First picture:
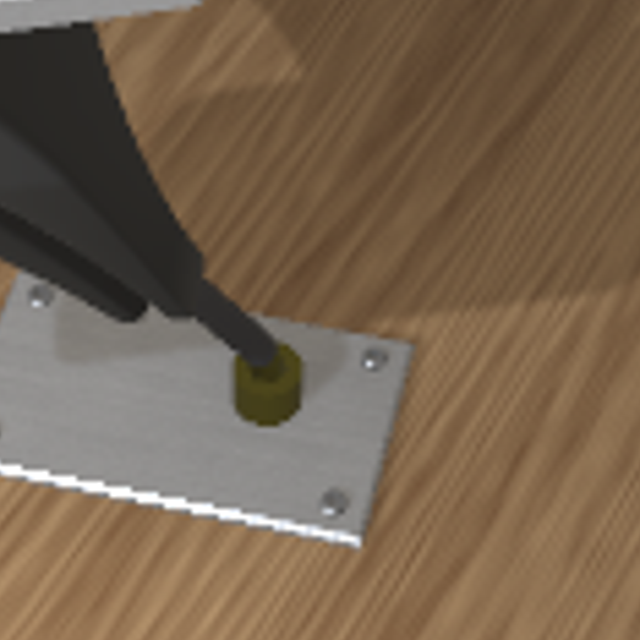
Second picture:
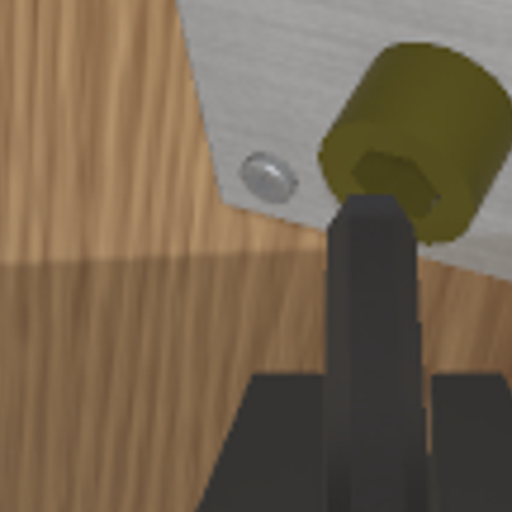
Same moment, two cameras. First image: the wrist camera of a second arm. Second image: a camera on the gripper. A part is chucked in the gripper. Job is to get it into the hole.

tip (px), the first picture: [264, 352]
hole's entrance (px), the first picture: [267, 367]
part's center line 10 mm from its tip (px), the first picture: [230, 323]
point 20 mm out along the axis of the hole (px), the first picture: [268, 278]
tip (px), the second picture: [370, 226]
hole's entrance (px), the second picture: [395, 184]
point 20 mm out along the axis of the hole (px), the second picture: [253, 423]
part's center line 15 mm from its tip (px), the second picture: [373, 362]
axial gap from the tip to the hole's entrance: 4 mm
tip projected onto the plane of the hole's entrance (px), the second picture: [399, 177]
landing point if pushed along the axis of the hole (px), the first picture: [263, 370]
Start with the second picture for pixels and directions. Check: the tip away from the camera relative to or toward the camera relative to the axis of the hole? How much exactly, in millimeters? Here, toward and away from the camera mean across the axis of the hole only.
1 mm toward
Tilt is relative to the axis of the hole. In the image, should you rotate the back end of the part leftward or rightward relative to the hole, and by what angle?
Leftward, 15.6°
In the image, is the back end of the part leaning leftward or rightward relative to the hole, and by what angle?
Rightward, 15.6°
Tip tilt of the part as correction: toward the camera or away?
As correction, the tip should be tilted 28.0° toward the camera.
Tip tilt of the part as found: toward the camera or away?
As found, the tip is tilted 28.0° away from the camera.
